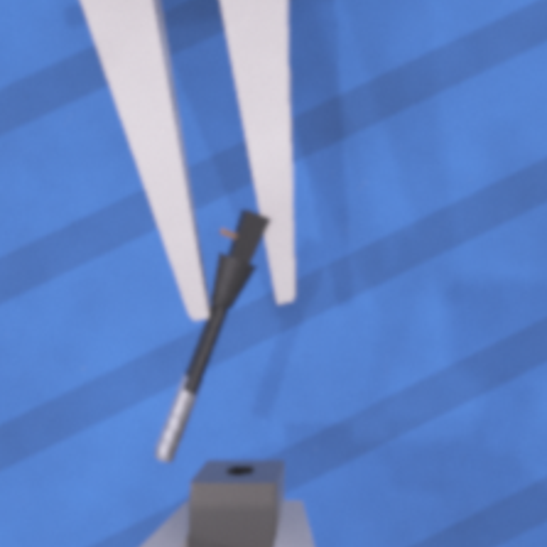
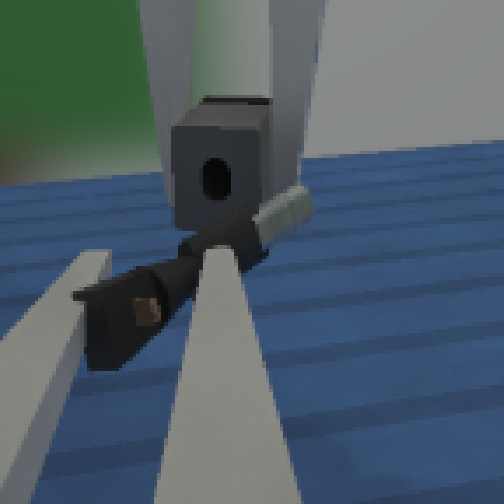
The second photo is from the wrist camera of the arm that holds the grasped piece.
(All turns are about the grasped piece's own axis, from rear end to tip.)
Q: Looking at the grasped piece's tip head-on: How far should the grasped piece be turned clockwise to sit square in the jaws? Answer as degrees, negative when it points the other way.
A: -16
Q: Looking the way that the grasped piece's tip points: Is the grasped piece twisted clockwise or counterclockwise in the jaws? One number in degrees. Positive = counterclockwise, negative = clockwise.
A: 16
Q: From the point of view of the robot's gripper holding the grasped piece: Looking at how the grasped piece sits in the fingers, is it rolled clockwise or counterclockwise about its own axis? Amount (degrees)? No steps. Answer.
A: 16° counterclockwise
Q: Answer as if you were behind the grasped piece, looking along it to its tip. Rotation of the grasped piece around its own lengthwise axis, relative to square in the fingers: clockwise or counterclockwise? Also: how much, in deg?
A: 16° counterclockwise
